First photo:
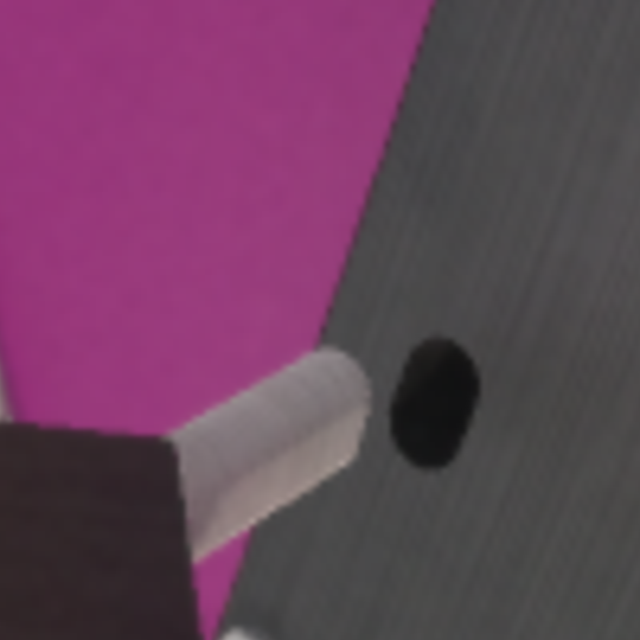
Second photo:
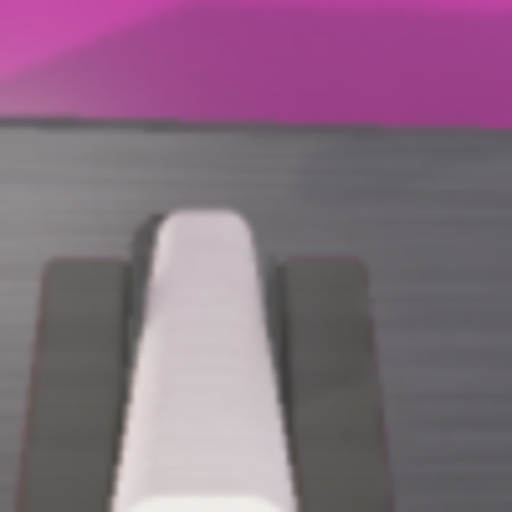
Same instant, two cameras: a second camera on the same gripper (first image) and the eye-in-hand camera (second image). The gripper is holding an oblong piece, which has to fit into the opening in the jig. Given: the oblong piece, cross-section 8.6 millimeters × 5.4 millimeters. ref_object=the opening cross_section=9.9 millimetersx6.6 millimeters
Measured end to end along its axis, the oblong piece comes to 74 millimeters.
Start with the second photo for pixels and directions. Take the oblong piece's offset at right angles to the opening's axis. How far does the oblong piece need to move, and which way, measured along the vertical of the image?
1 mm toward the bottom
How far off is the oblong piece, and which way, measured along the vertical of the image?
1 mm toward the top
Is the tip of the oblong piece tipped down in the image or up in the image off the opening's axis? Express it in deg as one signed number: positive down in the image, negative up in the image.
-9
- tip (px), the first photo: (329, 408)
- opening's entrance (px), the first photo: (433, 404)
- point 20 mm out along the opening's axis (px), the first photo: (241, 449)
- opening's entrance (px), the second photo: (179, 252)
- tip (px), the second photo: (204, 244)
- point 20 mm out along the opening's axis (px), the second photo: (206, 255)
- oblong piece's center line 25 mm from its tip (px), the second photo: (204, 307)
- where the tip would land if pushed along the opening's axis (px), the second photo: (189, 243)
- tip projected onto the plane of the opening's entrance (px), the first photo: (430, 385)
